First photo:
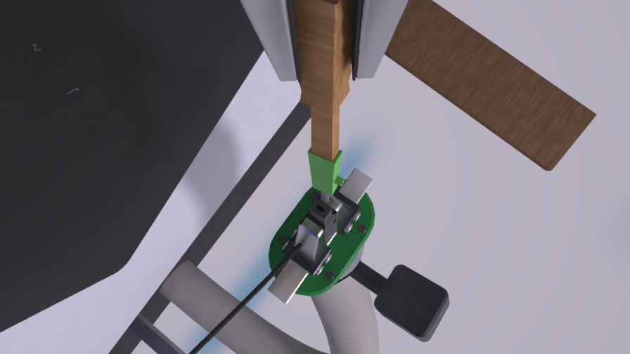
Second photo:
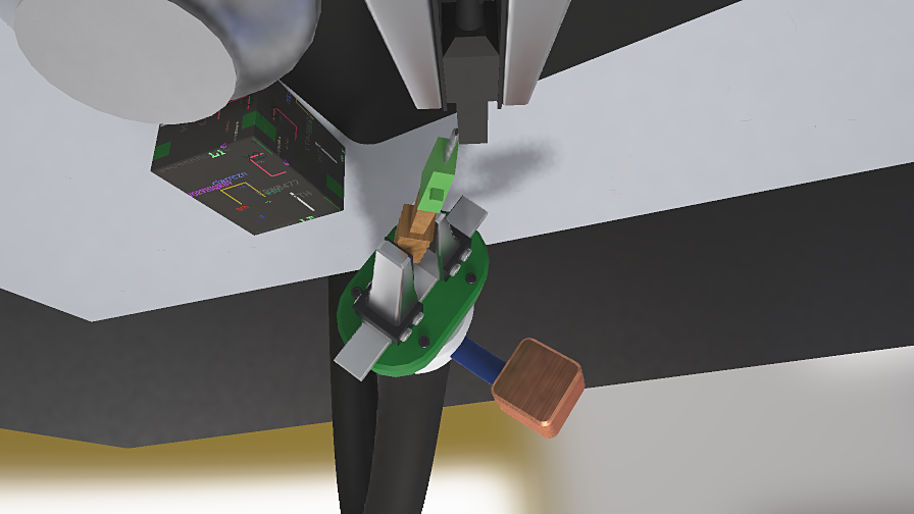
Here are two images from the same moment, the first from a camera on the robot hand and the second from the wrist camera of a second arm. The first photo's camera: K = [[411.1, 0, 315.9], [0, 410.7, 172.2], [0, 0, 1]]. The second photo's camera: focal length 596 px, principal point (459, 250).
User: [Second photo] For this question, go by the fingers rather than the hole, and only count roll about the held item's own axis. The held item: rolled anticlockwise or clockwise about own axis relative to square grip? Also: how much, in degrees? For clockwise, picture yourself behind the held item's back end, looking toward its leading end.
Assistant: clockwise, 30 degrees
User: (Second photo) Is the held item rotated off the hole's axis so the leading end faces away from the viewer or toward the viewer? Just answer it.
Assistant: toward
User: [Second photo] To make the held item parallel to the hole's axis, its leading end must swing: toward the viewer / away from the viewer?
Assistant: away
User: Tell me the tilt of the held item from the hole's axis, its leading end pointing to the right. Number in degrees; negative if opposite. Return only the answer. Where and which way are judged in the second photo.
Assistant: +12
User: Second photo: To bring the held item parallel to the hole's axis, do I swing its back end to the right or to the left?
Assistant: right
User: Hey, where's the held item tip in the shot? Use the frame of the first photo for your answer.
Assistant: (324, 201)
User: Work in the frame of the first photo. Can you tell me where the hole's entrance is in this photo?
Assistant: (320, 208)
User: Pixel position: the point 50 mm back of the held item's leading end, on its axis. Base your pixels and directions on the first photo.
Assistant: (325, 126)
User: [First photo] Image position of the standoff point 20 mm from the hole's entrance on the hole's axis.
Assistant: (319, 198)
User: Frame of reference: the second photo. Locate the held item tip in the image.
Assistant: (456, 131)
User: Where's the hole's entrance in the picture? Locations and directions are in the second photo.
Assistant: (472, 126)
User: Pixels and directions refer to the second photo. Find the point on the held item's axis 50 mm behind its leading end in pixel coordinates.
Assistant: (424, 208)
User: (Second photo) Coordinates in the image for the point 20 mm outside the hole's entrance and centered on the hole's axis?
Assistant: (474, 177)
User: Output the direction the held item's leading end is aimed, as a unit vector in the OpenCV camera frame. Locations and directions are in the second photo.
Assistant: [0.18, -0.23, -0.96]
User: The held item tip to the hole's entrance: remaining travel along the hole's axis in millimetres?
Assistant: 2 mm
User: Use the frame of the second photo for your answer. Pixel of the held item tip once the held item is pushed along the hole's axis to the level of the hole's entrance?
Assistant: (456, 127)
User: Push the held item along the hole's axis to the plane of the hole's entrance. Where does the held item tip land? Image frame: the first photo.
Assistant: (324, 202)
